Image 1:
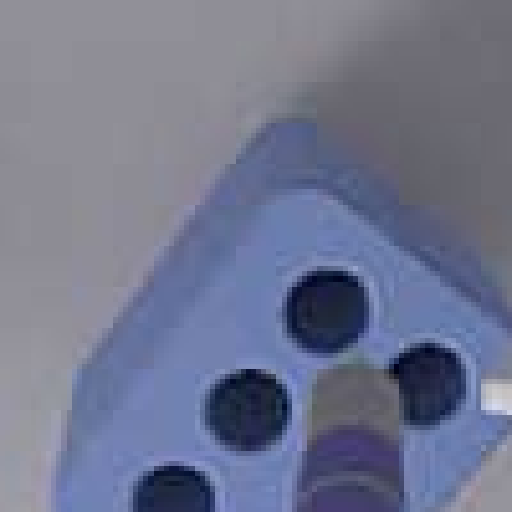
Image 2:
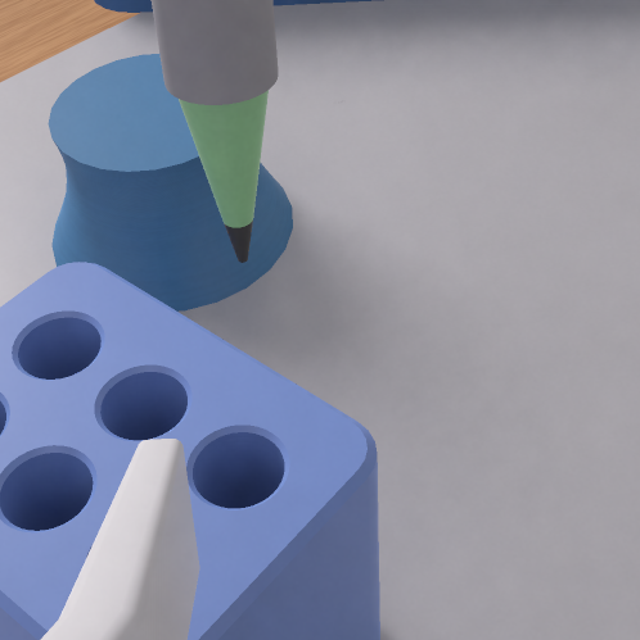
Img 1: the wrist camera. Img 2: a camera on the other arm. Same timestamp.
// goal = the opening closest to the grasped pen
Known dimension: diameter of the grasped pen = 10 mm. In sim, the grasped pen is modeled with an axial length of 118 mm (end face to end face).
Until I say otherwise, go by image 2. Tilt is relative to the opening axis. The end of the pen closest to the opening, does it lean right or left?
It leans left.
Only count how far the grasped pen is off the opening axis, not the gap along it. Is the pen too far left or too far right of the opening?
right
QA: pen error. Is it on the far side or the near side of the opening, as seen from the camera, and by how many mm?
Near side, 1.3 mm
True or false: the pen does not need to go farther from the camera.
False
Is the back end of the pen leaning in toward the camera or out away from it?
away
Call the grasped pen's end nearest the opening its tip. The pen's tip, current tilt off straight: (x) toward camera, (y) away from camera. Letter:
x
